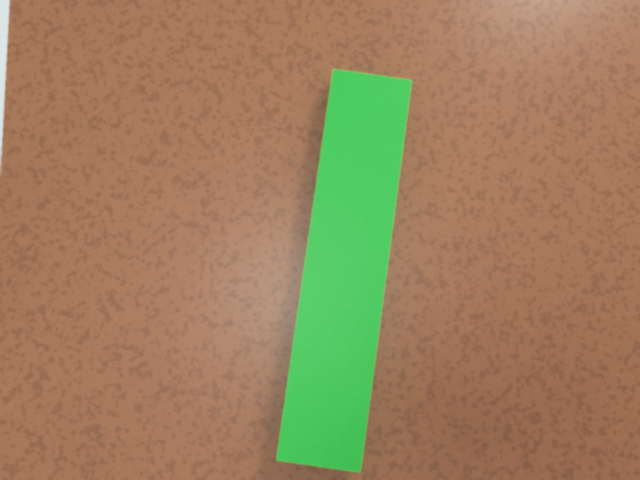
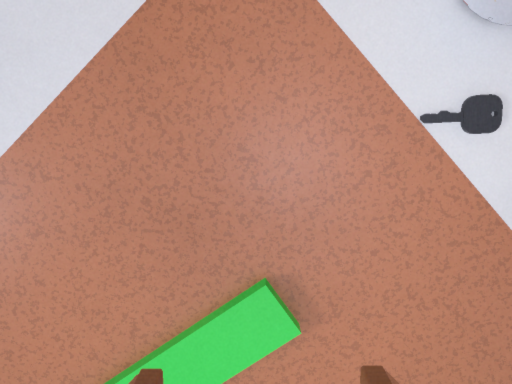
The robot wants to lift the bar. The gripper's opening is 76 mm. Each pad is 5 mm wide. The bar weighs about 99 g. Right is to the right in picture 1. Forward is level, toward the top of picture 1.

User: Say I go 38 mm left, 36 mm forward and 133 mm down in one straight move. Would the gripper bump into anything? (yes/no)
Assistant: yes
